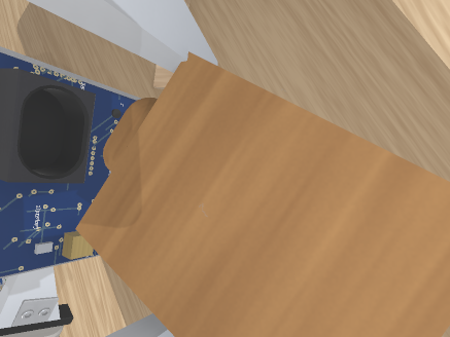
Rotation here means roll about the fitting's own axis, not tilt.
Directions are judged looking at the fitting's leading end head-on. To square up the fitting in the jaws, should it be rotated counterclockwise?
No
